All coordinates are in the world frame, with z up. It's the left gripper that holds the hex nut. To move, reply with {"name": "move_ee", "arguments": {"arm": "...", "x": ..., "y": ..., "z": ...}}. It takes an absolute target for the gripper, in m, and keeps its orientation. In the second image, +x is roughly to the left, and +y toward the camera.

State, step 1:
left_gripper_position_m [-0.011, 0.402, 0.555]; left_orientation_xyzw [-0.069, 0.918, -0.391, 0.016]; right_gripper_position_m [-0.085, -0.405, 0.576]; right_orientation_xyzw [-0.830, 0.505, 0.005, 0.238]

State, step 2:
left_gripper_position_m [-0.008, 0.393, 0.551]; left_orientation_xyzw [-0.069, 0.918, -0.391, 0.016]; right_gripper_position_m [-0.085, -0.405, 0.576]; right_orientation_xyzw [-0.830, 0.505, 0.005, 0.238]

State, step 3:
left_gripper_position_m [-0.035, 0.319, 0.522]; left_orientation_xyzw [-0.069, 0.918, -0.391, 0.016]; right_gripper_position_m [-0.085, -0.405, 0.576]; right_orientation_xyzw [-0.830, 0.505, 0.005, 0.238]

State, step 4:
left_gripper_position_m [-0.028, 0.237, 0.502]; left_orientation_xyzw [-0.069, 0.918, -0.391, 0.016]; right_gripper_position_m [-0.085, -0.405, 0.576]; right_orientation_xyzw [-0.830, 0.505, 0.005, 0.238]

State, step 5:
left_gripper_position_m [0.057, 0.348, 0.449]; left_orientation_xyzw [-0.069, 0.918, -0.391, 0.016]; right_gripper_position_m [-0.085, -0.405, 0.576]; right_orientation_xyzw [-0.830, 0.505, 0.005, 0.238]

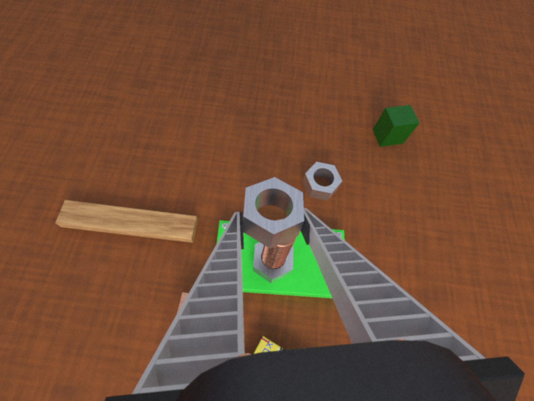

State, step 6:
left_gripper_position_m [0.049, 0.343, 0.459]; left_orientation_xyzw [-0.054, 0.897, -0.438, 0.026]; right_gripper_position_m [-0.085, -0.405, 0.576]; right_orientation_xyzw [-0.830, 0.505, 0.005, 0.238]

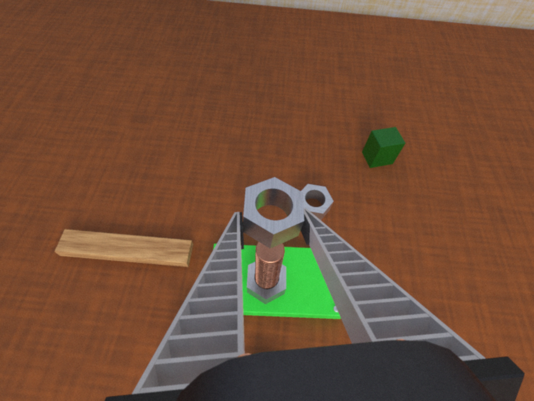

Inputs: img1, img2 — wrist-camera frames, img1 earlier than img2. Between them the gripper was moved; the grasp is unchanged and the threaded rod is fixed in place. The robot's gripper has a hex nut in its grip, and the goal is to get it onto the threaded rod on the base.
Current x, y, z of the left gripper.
[0.049, 0.343, 0.459]
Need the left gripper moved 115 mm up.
{"name": "move_ee", "arguments": {"arm": "left", "x": 0.049, "y": 0.343, "z": 0.574}}
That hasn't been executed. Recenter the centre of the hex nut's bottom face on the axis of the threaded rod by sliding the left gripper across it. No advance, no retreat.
{"name": "move_ee", "arguments": {"arm": "left", "x": 0.048, "y": 0.348, "z": 0.459}}
